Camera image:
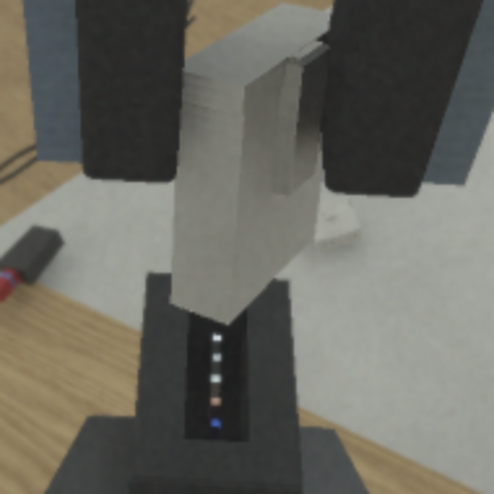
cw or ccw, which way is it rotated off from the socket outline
cw
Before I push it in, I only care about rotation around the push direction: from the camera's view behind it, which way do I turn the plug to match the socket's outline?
Counterclockwise
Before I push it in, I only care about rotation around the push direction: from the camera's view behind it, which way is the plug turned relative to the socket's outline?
Clockwise
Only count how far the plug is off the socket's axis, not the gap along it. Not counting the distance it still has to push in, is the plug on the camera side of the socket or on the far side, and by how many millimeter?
On the far side, 1.3 mm.
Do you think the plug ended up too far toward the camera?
No
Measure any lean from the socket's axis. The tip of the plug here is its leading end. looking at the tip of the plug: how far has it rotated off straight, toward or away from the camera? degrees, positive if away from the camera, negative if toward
-11°
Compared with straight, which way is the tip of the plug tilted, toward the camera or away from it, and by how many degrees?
Toward the camera, 11°
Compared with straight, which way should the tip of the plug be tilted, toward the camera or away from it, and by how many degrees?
Away from the camera, 11°
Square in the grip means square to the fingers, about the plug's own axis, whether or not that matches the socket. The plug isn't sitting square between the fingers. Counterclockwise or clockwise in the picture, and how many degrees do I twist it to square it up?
Counterclockwise, 29°
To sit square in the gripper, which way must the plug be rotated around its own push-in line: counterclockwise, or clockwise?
It must be rotated counterclockwise, by 29 degrees.
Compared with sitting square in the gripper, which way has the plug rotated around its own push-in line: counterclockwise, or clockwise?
It has rotated clockwise, by 29 degrees.
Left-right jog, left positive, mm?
1.5 mm
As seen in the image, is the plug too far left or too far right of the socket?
Too far right
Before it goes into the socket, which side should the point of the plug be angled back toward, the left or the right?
It should be angled back toward the left.
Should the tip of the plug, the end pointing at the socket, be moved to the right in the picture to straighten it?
No
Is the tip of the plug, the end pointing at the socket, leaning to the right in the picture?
Yes
